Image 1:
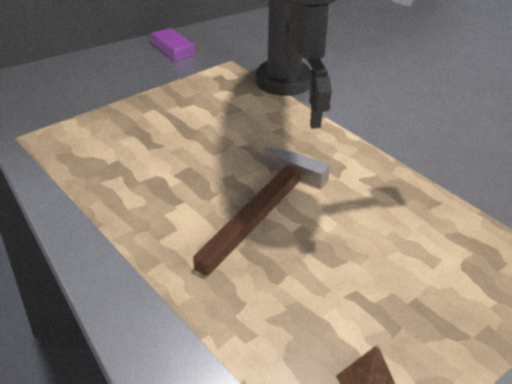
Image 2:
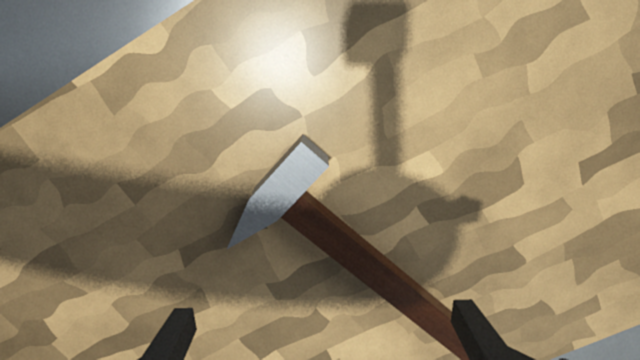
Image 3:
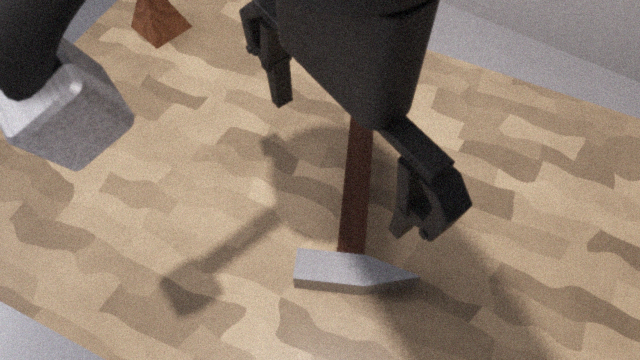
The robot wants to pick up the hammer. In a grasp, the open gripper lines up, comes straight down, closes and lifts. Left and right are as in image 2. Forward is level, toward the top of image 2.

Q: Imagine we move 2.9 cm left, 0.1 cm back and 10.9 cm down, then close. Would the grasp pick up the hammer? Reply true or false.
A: true

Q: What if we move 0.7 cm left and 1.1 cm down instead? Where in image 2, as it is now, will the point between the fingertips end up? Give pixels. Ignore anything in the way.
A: [306, 297]
